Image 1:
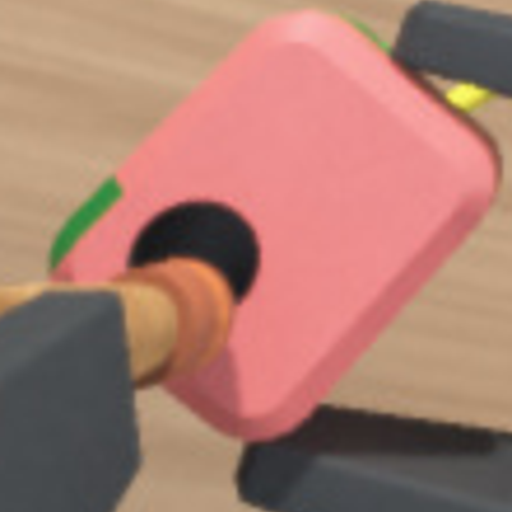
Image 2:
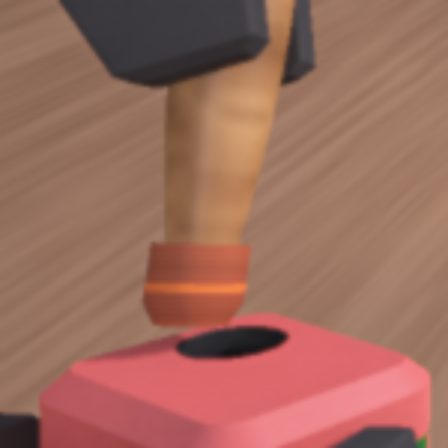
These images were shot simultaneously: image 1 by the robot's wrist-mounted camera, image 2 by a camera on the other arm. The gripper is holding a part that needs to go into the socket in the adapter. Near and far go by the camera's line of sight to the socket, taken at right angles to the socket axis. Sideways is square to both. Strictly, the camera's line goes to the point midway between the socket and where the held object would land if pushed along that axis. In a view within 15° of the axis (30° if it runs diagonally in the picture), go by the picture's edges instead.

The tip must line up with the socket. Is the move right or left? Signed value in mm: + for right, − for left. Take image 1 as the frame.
-0.9

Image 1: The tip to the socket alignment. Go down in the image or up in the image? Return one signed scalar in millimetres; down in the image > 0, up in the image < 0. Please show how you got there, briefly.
Tip at (195, 313), socket at (193, 263)
Gap along the axis ≈ 2.3 mm
Pushed straight in, it lands at (201, 309)
Its miss has a component of 46.2 px down in the image
Scale that way ≈ 12.77 px/mm
Offset = 46.2 / 12.77 = 3.6 mm
Answer: -3.6

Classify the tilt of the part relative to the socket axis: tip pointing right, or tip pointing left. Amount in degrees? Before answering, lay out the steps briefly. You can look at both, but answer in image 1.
Tip at (195, 313)
10 mm back along its center line: (123, 332)
If it were straight, that would be at (164, 336)
The difference has a component of 42.4 px left
At about 14.81 px/mm, that's 42.4 / 14.81 = 2.9 mm
Its back end leans asin(2.9 / 10) = 17° that way, so its tip points right
Answer: right, 17°
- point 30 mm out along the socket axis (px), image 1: (86, 328)
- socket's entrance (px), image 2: (233, 342)
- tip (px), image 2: (190, 324)
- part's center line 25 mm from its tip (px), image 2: (223, 90)
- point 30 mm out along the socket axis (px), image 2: (232, 65)
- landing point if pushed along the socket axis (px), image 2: (191, 346)
